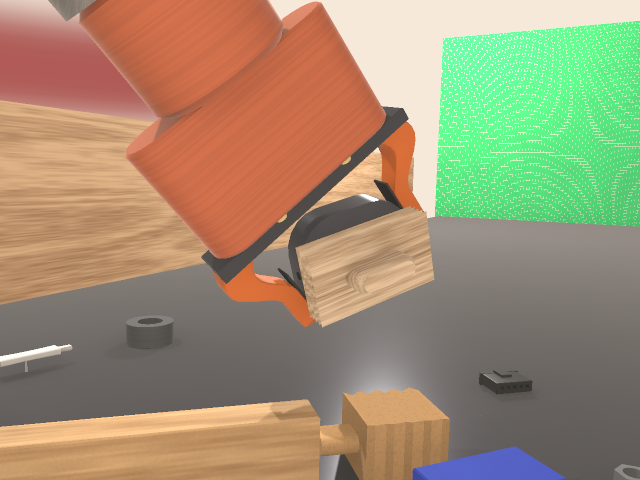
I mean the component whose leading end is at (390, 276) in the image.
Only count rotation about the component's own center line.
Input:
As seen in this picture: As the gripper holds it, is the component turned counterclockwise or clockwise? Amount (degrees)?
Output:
25° clockwise
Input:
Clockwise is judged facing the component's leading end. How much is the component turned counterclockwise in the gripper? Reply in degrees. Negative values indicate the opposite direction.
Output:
-25
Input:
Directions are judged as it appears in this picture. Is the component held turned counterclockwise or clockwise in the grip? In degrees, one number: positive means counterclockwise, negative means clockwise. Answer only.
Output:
-25
